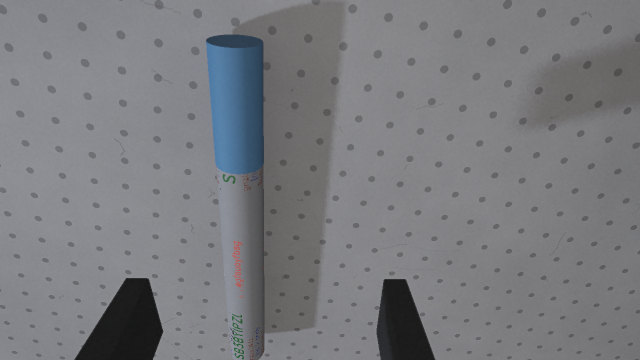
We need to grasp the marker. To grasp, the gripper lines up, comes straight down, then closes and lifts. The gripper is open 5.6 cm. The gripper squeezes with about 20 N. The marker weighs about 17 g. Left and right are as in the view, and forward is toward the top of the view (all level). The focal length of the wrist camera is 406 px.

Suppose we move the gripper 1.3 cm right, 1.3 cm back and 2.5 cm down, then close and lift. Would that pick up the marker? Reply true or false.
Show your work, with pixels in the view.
Open fingertips: (231, 272) and (406, 273)
Their height above the table: 3.4 cm
Way in: clear.
Between the pads: nothing. They close 1.8 cm short of it.
Answer: false
